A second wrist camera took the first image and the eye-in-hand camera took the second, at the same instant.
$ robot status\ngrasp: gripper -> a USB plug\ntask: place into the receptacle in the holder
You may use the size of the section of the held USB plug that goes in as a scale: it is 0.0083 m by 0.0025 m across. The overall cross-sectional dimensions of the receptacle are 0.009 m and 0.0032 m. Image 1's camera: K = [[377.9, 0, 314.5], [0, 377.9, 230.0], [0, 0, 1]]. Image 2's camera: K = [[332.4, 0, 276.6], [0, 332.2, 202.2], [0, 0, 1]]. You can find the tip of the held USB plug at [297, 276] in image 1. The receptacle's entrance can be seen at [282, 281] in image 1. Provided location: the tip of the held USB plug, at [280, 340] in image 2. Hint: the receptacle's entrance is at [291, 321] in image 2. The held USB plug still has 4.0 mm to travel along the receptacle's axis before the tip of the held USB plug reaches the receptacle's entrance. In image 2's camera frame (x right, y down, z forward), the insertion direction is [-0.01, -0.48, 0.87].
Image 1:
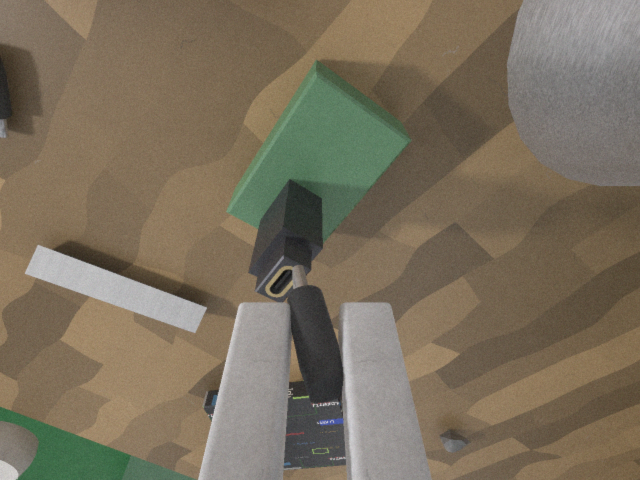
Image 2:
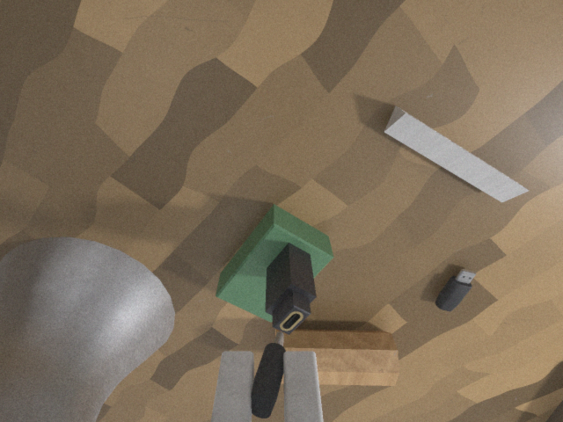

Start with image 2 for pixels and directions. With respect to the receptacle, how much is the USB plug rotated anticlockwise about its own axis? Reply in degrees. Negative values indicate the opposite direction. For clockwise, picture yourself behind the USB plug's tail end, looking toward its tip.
34

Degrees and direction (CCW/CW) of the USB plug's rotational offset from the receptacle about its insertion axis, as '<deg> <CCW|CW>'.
34 CCW

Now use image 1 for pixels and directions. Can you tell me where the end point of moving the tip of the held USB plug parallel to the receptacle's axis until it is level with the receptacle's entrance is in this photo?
[298, 265]

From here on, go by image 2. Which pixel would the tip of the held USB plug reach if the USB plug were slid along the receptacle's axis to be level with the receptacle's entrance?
[280, 331]

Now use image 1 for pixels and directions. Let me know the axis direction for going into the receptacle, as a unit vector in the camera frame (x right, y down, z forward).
[0.01, -0.56, 0.83]

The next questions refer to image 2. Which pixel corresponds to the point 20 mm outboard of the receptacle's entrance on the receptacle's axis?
[294, 372]

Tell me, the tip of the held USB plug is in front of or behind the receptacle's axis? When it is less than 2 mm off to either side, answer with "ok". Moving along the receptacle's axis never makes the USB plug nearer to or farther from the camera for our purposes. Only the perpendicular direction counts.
Behind

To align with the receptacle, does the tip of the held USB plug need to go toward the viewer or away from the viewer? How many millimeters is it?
Toward, 4.9 mm

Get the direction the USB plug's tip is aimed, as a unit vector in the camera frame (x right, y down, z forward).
[0.22, -0.35, 0.91]

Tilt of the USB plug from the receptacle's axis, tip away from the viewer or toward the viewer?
Away

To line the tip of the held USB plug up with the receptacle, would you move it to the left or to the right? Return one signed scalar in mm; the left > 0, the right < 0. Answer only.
-4.2

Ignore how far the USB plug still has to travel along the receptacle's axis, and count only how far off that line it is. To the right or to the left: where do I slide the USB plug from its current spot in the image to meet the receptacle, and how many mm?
To the right, 4.2 mm

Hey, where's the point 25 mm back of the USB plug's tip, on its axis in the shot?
[261, 402]

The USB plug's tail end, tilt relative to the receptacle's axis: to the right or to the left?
Left

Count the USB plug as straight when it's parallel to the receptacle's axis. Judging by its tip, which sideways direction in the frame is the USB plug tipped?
Right
